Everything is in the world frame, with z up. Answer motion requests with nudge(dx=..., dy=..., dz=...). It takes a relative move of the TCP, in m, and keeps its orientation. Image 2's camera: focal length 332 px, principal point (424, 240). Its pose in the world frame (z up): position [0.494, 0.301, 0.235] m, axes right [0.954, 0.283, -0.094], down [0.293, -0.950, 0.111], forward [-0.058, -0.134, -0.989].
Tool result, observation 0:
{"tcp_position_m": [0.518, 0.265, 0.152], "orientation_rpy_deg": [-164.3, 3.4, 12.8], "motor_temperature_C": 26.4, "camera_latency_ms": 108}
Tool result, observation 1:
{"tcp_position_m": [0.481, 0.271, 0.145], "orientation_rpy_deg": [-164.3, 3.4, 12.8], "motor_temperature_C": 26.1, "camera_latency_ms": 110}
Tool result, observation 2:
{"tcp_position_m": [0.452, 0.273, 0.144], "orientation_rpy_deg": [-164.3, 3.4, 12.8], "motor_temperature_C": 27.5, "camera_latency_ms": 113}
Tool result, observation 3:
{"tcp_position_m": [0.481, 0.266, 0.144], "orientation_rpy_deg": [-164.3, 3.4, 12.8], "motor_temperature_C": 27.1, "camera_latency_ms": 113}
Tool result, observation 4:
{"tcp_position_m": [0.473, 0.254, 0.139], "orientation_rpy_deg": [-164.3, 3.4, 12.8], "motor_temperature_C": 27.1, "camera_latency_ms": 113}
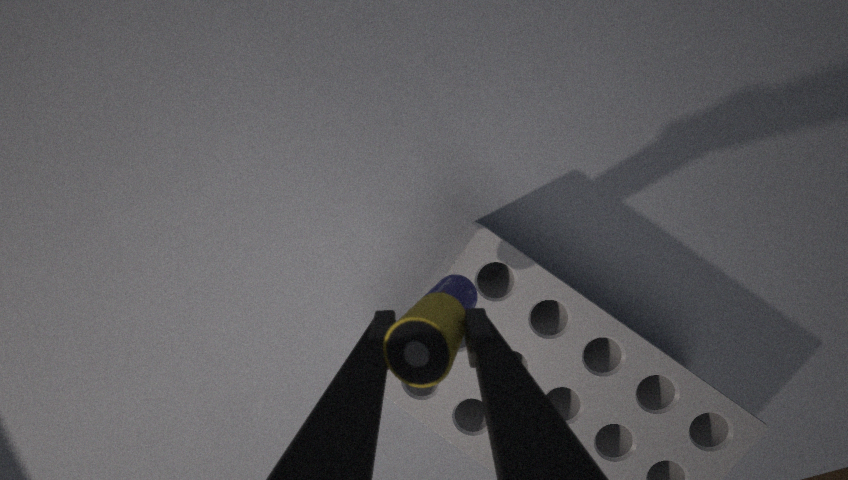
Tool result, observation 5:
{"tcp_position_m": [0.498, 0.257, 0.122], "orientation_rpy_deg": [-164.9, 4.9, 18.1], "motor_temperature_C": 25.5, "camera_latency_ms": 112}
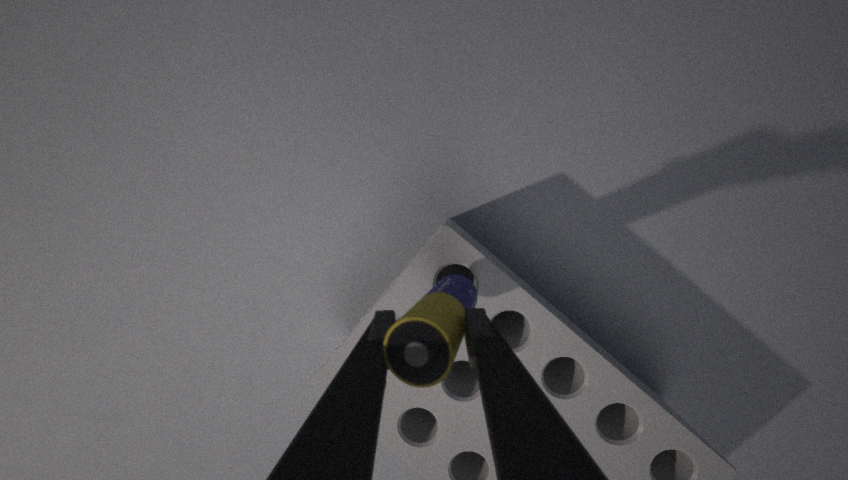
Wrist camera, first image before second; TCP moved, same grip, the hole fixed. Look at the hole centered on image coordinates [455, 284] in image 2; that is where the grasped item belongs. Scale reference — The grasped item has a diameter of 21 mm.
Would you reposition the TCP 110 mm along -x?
nudge(dx=-0.110, dy=0.000, dz=0.000)
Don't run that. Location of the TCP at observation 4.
[0.473, 0.254, 0.139]
